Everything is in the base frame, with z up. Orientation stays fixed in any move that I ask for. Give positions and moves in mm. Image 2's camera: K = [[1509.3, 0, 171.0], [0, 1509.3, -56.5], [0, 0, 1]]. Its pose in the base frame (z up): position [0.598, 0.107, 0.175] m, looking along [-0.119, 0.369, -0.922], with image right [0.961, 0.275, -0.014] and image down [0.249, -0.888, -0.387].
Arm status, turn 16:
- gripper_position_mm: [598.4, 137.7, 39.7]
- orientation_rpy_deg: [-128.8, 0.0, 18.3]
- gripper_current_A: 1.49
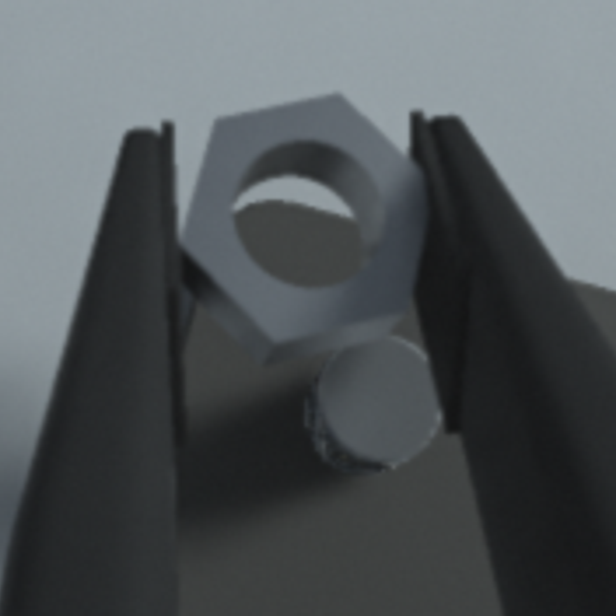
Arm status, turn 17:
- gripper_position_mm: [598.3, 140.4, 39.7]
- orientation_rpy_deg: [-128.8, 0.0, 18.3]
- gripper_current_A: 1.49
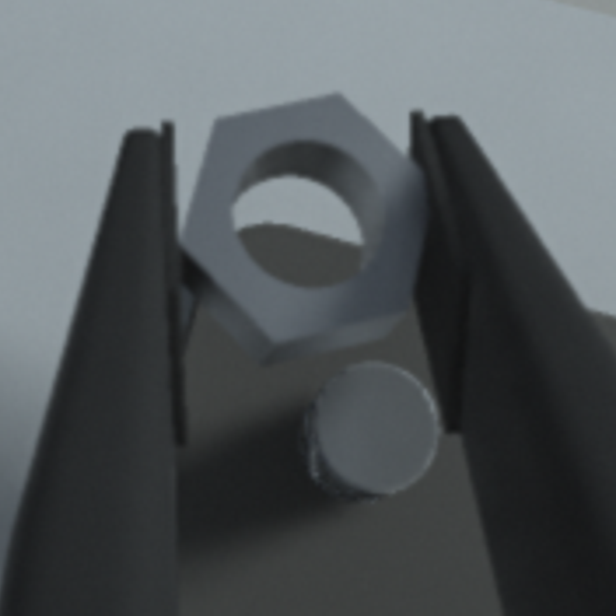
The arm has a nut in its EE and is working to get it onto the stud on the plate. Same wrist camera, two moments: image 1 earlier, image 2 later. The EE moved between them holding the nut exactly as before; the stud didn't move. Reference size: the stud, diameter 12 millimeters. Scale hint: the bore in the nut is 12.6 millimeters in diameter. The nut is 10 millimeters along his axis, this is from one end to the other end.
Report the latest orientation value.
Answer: [-128.8, 0.0, 18.3]

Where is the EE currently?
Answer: [598.3, 140.4, 39.7]

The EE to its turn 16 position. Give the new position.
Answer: [598.4, 137.7, 39.7]
